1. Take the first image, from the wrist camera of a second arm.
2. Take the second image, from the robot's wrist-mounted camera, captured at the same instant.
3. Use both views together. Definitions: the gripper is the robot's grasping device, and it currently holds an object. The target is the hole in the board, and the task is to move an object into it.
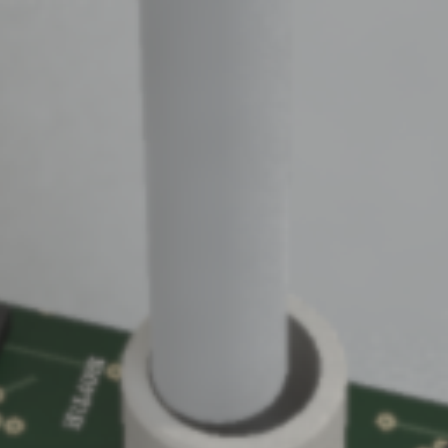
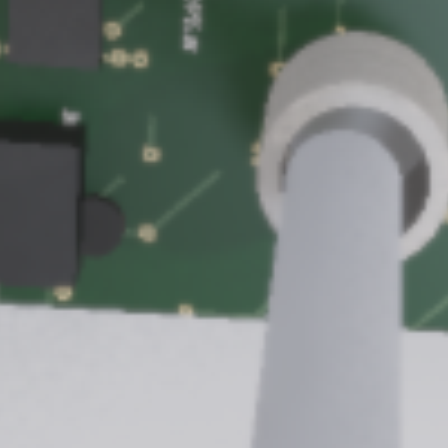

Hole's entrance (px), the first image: [234, 366]
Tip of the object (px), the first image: [218, 368]
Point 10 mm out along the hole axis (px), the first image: [233, 259]
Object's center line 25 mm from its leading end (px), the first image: [216, 80]
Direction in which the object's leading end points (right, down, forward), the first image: [0.02, 0.58, 0.82]
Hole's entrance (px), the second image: [355, 179]
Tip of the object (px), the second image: [343, 186]
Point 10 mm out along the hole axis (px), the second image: [353, 219]
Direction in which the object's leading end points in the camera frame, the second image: [-0.11, -0.35, 0.93]
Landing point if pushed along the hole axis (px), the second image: [343, 185]
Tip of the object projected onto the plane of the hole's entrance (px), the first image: [218, 370]
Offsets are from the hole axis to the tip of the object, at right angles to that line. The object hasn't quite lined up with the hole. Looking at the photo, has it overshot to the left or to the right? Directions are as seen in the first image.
It has overshot to the left.
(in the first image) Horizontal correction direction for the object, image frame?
right
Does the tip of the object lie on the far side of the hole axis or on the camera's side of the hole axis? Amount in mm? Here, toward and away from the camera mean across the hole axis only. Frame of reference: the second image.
Far side, 0.5 mm
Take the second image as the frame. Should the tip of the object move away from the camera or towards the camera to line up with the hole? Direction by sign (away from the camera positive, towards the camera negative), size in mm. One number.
-0.5
